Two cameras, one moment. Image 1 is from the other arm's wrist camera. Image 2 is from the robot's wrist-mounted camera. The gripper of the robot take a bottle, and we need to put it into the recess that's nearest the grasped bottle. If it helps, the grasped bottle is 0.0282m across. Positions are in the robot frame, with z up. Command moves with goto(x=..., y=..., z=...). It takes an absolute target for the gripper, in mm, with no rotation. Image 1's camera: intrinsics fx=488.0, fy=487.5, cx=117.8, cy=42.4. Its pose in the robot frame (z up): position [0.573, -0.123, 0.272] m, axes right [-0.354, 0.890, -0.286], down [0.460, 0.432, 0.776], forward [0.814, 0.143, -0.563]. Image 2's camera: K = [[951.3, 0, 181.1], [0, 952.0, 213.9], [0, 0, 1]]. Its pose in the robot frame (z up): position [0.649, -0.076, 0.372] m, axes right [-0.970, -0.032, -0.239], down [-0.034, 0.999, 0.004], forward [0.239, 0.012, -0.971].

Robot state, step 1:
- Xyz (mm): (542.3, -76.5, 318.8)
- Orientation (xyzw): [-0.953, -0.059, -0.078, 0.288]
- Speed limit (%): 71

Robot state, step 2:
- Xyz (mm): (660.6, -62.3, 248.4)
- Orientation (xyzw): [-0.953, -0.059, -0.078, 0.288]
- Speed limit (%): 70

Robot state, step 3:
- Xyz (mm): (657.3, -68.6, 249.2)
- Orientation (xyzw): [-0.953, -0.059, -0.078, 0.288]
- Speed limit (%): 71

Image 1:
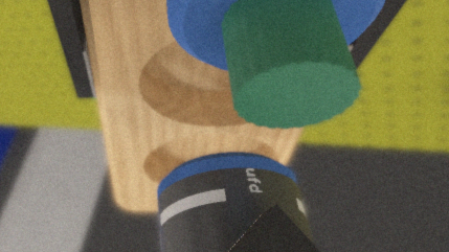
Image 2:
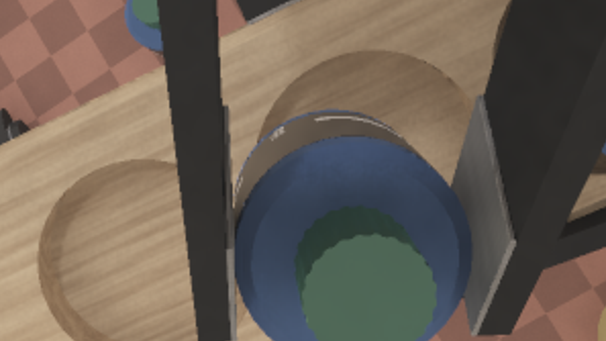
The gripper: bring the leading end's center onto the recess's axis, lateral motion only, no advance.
goto(x=649.6, y=-70.6, z=248.4)
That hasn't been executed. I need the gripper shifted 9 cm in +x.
goto(x=747.3, y=-68.6, z=249.2)
